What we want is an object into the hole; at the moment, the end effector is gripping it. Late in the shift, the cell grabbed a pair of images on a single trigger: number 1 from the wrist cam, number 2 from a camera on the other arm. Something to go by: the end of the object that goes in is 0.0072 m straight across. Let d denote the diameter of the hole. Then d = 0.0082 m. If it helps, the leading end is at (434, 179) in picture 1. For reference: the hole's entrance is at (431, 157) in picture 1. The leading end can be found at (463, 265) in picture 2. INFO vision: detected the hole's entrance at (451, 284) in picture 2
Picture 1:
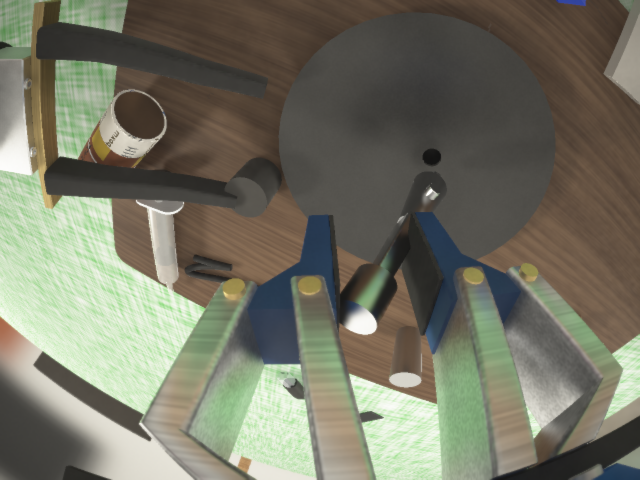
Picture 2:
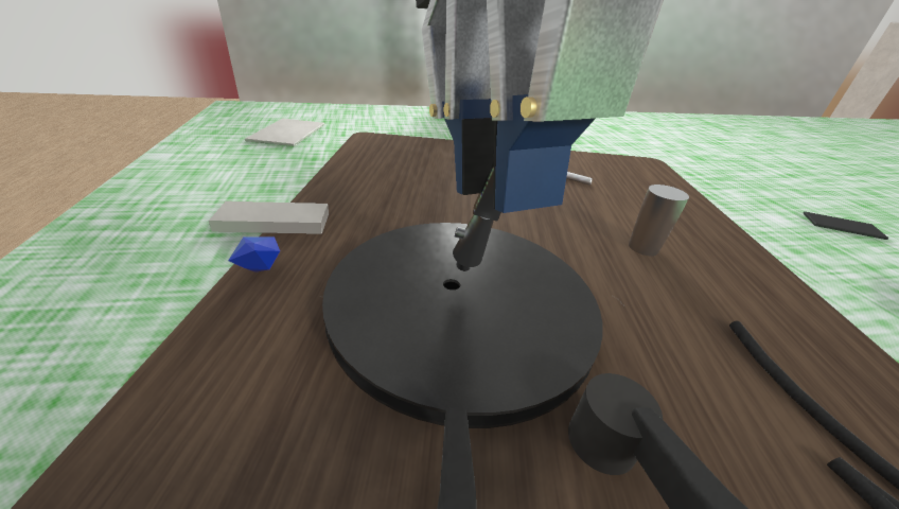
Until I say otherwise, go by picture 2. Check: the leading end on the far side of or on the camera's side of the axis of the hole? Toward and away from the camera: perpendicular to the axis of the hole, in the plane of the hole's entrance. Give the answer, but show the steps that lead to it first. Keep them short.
Picture 2: leading end at (463, 265), hole at (451, 284)
Picture 1: leading end at (434, 179), hole at (431, 157)
Let g be the gap along the axis, d the offset away from picture 2's camera, and s the offset to the right in picture 2
s ≈ 4.2 mm
In picture 2 it looks 9.3 mm out along the axis: 0.78 g + 0.63 d - 0.01 s = 9.3
In picture 1 it looks -0.6 mm across the axis (right is positive): 0.7 d - 0.71 s = -0.6
Solving: g = 9.2 mm, d = 3.4 mm
So: far side

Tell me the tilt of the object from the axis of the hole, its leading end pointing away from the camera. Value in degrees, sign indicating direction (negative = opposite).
15

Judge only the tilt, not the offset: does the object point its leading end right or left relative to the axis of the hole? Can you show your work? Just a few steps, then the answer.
Leading end at (463, 265)
30 mm back along its center line: (482, 220)
If it were straight, that would be at (470, 206)
The difference has a component of 13.1 px right
At about 2.48 px/mm, that's 13.1 / 2.48 = 5.3 mm
Its tail end leans asin(5.3 / 30) = 10° that way, so its leading end points left
So: left
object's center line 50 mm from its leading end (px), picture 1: (391, 256)
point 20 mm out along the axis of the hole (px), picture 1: (435, 179)
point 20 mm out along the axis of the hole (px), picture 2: (455, 248)
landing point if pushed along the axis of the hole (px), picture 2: (461, 281)
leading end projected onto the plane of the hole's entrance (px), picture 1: (432, 169)
